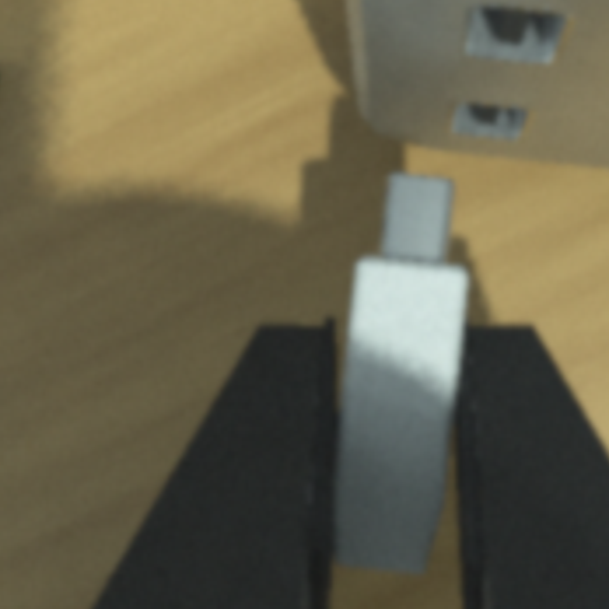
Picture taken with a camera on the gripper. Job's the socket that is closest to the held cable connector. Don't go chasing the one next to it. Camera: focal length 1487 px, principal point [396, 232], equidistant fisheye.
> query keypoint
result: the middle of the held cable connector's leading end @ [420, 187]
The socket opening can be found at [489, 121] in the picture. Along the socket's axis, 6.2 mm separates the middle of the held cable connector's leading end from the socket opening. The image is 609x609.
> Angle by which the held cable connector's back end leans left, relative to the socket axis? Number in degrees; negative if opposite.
0.3
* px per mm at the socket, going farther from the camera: 2.4
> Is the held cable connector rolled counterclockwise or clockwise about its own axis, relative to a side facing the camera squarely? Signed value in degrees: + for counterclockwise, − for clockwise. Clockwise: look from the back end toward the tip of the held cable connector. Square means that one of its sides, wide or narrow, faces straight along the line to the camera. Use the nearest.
0.0
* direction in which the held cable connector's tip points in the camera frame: [0.11, -0.99, 0.13]
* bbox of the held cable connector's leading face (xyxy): [387, 171, 456, 201]
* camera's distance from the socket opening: 13.1 cm
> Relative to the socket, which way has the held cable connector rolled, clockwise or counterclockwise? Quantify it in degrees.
0.0°
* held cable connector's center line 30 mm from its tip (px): [384, 529]
